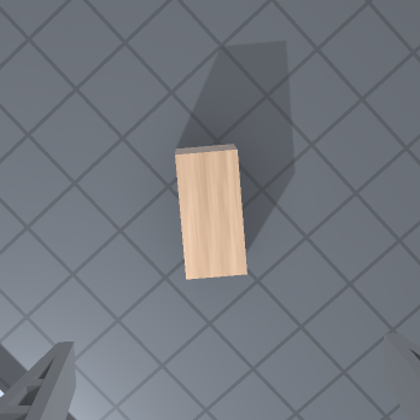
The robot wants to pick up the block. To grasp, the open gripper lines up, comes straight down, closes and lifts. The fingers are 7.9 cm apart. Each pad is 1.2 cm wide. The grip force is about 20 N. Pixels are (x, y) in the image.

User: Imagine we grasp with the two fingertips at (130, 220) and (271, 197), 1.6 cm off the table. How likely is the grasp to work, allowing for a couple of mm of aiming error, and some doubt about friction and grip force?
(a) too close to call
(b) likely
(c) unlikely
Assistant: b
